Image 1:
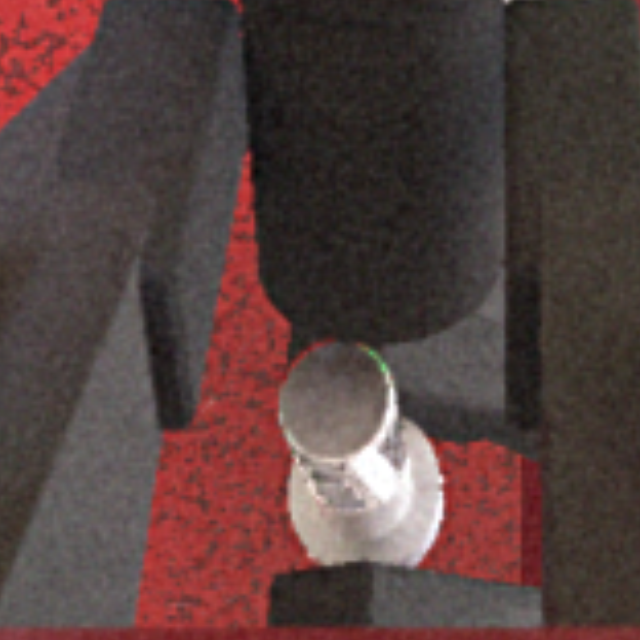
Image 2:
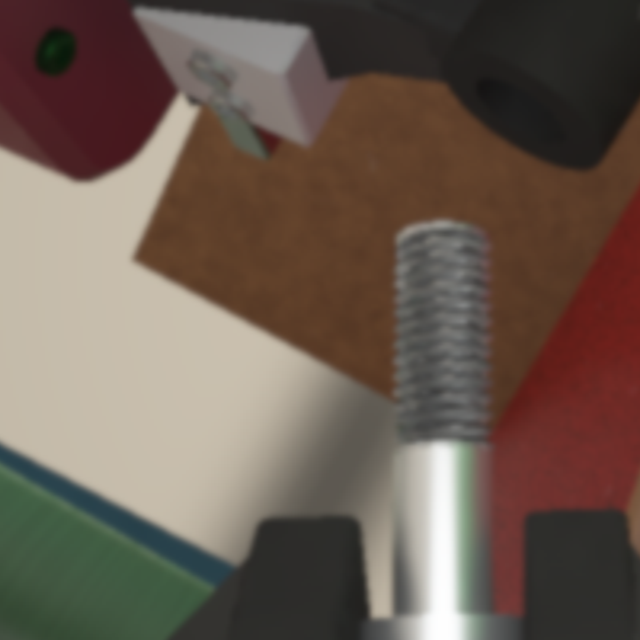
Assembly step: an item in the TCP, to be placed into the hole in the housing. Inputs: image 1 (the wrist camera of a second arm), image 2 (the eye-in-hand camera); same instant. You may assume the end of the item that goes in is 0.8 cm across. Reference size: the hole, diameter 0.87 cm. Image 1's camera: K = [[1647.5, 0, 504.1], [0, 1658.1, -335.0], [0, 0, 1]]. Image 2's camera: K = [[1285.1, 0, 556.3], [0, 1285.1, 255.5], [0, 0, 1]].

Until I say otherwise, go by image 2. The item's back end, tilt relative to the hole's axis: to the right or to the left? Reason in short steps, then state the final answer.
Tip at (443, 236)
30 mm back along its center line: (443, 611)
If it were straight, that would be at (232, 554)
The difference has a component of 204.3 px to the right
At about 13.19 px/mm, that's 204.3 / 13.19 = 15.5 mm
Its back end leans asin(15.5 / 30) = 31° that way, so its tip points to the left
=> right
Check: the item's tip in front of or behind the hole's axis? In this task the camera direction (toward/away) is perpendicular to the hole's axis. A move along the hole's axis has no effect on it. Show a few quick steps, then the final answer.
Image 2: tip at (443, 236), hole at (520, 112)
Image 1: tip at (335, 399), hole at (381, 253)
Let g be the gap along the axis, d the offset away from image 2's camera, and s the offset to the right in image 2
s ≈ 0.4 mm
In image 2 it looks 12.1 mm out along the axis: 0.93 g + 0.36 d = 12.1
In image 1 it looks -3.4 mm across the axis (right is positive): -0.99 d - 0.17 s = -3.4
Solving: g = 11.7 mm, d = 3.4 mm
=> behind
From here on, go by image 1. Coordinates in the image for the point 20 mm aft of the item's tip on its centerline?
(355, 461)
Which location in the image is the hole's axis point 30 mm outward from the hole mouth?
(392, 593)
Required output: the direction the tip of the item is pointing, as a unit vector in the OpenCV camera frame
[0.01, -0.59, -0.81]
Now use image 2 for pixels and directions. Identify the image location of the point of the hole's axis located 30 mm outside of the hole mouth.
(316, 418)
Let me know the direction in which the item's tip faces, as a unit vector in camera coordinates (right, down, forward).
[-0.03, -0.94, 0.33]
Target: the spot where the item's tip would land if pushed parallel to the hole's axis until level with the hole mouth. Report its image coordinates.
(516, 126)
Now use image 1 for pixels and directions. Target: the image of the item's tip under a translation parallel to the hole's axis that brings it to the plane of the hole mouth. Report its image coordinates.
(328, 258)
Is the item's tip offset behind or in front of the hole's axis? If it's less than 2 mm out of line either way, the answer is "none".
none
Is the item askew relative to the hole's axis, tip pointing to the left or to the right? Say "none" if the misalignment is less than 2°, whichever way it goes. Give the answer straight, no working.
left
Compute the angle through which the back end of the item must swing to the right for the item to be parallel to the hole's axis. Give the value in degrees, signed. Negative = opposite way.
-3
